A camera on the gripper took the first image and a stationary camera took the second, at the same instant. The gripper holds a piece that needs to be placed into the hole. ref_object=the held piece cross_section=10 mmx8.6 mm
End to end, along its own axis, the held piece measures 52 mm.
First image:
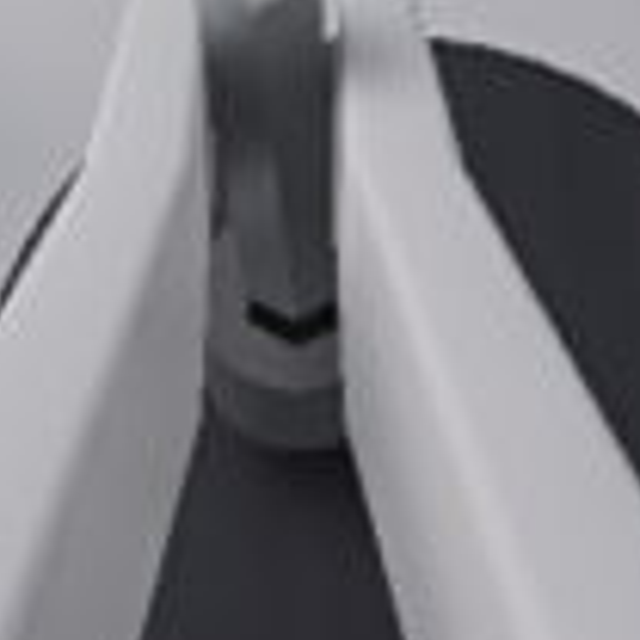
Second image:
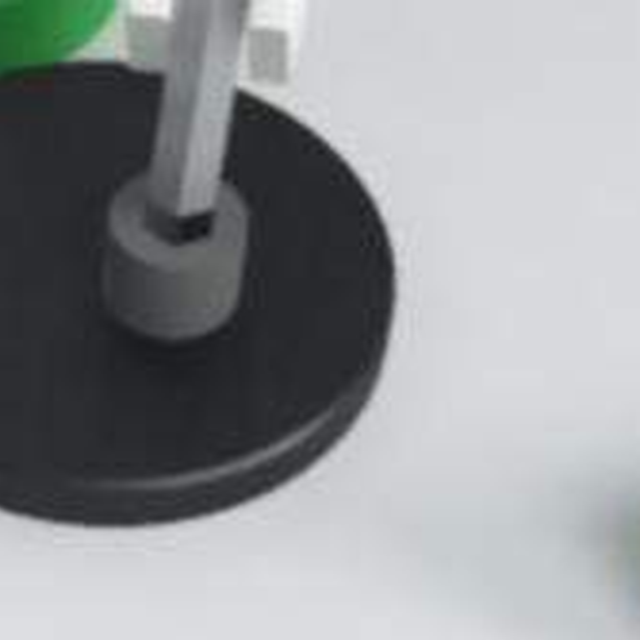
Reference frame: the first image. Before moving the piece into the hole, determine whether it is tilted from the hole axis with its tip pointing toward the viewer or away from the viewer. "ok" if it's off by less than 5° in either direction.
ok
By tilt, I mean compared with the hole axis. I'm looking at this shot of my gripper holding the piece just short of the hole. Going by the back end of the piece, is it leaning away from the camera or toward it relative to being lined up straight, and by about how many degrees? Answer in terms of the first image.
Toward the camera, 2°
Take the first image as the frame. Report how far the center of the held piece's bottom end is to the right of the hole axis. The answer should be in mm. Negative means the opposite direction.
-0.1
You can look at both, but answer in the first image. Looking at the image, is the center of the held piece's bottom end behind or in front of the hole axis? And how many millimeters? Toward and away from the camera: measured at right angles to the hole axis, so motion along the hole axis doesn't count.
0.0 mm
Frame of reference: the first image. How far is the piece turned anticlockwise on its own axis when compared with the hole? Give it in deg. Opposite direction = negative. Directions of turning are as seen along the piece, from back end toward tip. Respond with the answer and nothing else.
1
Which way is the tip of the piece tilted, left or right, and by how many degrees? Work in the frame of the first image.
Right, 2 degrees
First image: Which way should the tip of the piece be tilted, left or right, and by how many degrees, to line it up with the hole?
Left, 2 degrees
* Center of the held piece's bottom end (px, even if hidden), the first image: (295, 268)
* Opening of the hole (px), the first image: (297, 292)
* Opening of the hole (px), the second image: (178, 218)
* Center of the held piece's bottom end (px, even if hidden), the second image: (182, 193)
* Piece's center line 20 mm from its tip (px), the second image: (201, 75)
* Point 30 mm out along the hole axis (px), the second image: (198, 46)
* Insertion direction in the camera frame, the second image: [0.02, 0.53, 0.85]
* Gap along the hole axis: 4.5 mm
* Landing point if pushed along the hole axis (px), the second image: (179, 218)
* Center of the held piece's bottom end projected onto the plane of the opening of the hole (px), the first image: (296, 292)
